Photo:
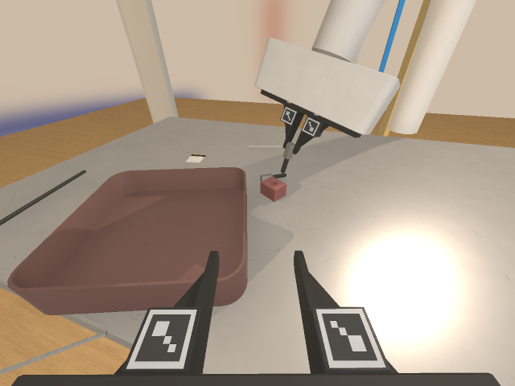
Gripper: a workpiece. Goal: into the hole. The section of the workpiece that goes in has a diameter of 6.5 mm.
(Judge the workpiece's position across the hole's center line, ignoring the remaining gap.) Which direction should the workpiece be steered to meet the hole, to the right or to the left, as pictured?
It should be steered to the left.
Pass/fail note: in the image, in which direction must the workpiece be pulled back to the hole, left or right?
Left
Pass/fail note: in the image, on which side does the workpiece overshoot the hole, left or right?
Right
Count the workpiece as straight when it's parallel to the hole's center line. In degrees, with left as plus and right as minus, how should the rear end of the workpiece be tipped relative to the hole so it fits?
+11°
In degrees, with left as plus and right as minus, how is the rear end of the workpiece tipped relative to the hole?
-11°
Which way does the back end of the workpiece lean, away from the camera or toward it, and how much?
Toward the camera, 6 degrees.
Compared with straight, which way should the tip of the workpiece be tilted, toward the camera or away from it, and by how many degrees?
Toward the camera, 6°
